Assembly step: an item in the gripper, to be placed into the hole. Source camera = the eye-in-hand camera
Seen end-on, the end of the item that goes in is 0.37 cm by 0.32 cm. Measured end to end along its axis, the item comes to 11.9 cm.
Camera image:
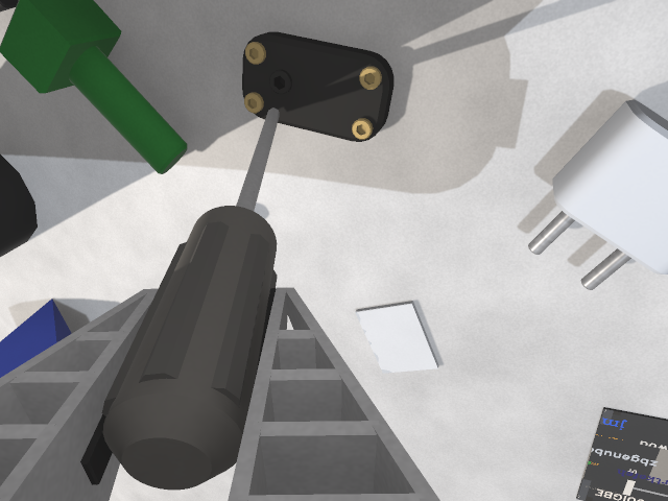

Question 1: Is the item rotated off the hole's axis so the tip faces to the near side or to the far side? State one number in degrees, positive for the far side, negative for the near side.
16

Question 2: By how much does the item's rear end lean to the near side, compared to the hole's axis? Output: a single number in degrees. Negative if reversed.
16

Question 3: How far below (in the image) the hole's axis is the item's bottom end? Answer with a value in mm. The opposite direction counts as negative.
7.0

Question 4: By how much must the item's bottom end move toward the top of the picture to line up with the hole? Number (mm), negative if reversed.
7.0

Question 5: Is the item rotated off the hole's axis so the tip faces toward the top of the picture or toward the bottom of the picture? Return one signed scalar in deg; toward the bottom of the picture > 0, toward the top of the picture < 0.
-11

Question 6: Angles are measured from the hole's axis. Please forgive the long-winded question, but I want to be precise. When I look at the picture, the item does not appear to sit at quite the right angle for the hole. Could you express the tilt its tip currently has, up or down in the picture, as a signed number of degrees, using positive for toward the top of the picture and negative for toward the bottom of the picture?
+11°

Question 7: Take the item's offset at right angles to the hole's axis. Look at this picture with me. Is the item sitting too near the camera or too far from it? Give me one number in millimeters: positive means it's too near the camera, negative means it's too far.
-5.8 mm

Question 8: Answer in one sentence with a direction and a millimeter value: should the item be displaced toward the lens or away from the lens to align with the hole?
It should be displaced 5.8 mm toward the lens.

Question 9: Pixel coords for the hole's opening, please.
x=279, y=82

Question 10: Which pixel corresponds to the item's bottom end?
x=273, y=113

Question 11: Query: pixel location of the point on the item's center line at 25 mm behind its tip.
x=265, y=142

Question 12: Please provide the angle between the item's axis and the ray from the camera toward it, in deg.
19

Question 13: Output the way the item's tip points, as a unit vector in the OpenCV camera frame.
[-0.01, -0.55, 0.84]

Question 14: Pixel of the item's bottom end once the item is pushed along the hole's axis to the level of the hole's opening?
x=276, y=111

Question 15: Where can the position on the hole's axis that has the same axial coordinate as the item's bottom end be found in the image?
x=277, y=84

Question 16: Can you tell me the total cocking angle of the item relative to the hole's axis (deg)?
20
